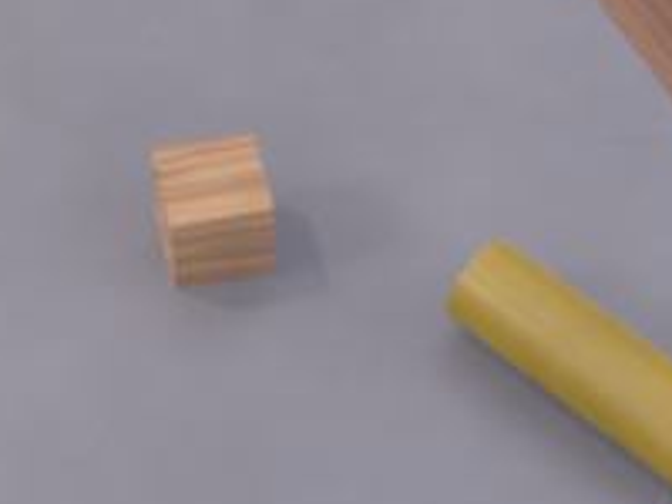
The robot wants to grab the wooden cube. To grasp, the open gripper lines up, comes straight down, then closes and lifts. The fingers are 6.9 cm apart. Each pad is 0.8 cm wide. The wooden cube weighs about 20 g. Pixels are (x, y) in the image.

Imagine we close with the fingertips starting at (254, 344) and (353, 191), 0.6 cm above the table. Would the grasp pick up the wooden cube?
No.
